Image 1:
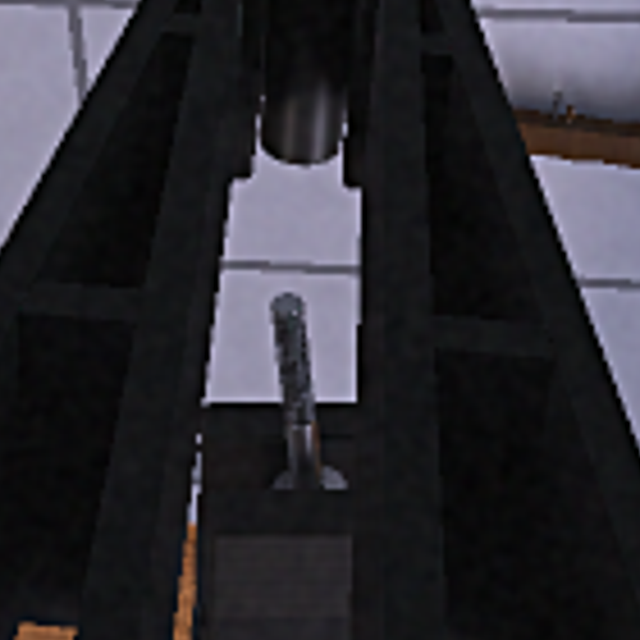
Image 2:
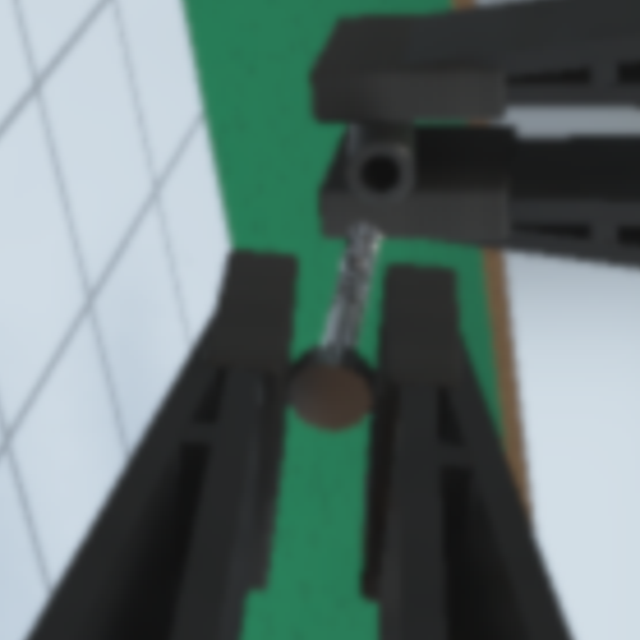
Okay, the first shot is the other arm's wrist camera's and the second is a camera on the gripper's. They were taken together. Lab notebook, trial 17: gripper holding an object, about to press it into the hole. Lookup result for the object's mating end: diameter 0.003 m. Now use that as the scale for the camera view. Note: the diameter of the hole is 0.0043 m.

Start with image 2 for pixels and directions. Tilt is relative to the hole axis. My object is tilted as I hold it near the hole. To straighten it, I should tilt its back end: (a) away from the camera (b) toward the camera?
b
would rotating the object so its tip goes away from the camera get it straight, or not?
yes
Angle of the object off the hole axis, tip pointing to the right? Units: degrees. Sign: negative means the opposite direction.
4.7
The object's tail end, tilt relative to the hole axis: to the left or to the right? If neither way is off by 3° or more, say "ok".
left
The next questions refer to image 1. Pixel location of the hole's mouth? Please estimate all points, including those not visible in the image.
[299, 148]
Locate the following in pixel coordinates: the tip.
[286, 302]
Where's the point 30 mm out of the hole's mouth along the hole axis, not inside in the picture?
[277, 442]
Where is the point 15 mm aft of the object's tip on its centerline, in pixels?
[302, 433]
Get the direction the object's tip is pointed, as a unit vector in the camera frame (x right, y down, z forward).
[-0.10, -0.91, -0.40]
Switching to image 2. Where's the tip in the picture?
[363, 236]
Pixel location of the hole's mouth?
[380, 173]
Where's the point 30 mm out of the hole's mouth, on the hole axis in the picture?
[375, 300]
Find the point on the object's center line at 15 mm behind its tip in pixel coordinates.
[343, 329]
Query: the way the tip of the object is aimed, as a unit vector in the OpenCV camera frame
[0.16, -0.54, 0.82]
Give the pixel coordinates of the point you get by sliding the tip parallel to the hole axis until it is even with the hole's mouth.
[367, 173]
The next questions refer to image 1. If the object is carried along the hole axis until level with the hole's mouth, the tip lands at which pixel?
[299, 140]
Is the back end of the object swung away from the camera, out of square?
Yes
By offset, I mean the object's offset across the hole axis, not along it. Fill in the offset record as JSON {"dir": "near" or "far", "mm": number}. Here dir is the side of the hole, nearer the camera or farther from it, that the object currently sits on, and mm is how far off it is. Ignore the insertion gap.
{"dir": "far", "mm": 1.3}
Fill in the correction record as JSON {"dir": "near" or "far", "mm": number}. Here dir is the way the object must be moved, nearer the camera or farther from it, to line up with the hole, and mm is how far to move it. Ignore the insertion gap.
{"dir": "near", "mm": 1.3}
